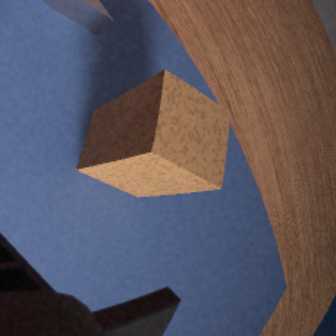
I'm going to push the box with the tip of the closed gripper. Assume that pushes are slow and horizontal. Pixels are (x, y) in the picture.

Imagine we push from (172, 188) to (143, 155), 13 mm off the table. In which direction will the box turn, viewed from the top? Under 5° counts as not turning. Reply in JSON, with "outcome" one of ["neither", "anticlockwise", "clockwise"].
{"outcome": "anticlockwise"}
